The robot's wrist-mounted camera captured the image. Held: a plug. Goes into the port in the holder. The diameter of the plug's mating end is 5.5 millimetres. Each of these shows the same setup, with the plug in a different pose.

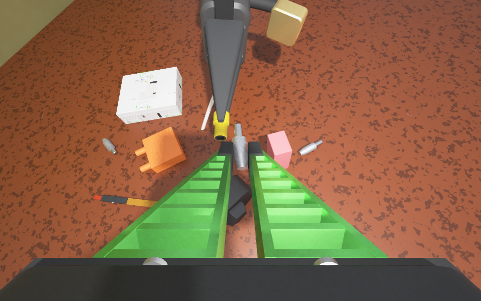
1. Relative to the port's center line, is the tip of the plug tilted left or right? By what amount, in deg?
6° left

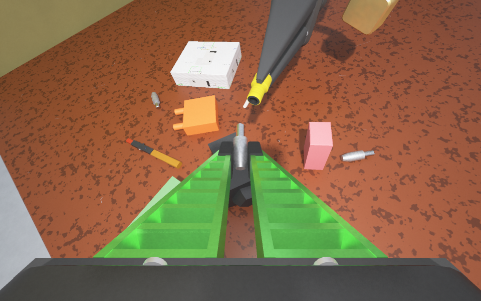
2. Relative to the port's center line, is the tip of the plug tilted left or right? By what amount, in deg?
20° left

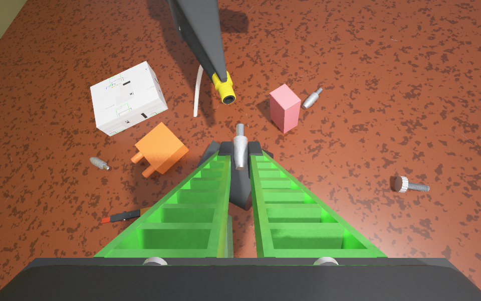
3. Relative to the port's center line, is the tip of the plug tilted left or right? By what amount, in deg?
17° right

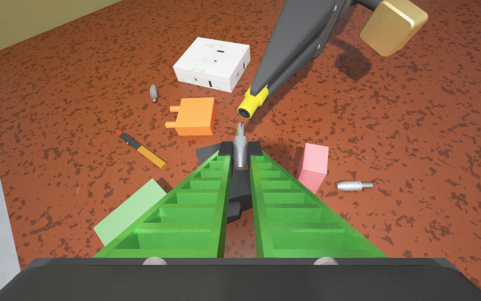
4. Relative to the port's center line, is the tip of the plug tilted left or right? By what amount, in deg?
28° left

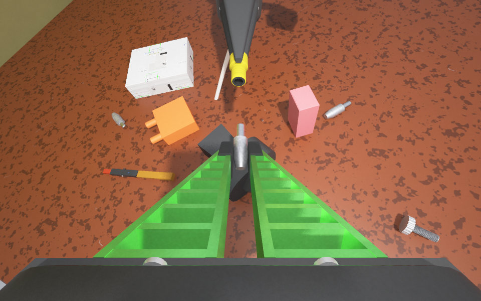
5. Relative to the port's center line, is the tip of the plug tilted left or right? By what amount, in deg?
0°

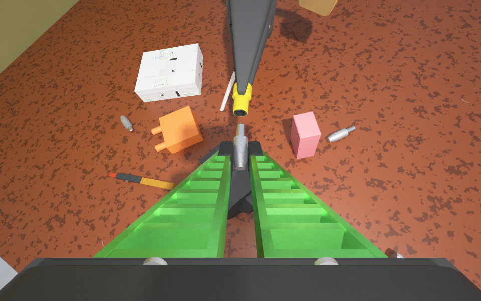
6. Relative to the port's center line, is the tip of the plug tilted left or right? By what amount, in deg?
4° left

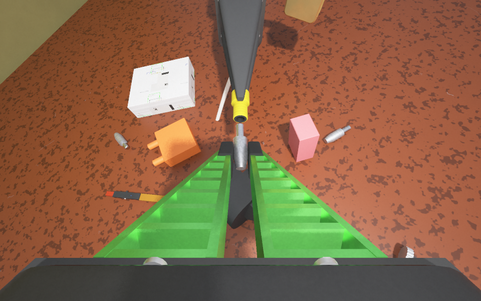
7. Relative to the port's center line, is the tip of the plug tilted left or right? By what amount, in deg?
1° left

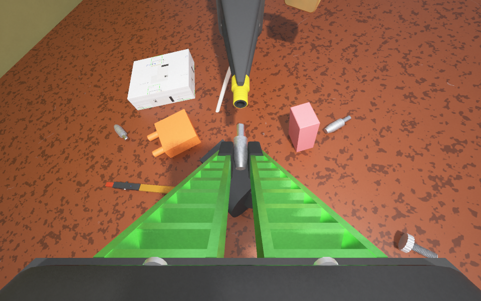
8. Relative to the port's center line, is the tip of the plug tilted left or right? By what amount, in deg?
0°
